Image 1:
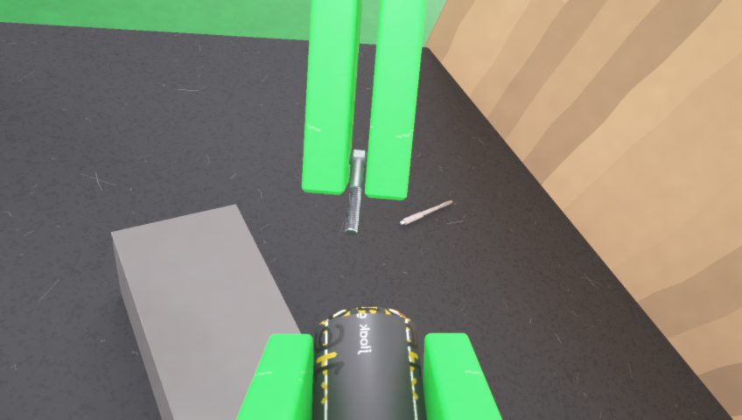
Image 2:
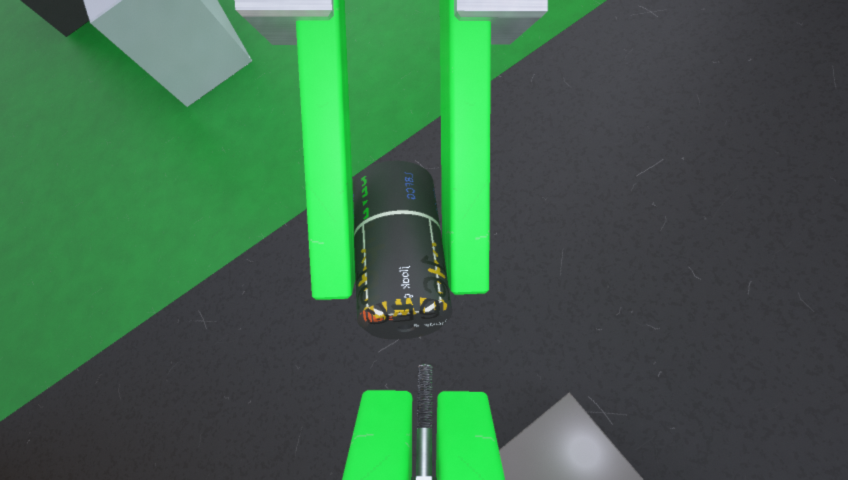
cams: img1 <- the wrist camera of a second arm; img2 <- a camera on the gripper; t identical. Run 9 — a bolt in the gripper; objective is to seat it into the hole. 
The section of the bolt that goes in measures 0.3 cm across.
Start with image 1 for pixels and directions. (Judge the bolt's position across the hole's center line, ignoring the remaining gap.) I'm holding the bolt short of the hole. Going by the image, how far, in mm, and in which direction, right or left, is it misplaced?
2.4 mm, left

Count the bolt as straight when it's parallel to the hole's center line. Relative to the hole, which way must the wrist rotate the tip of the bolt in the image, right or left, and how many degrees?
Right, 7 degrees

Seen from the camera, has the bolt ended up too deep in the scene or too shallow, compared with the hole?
Too shallow
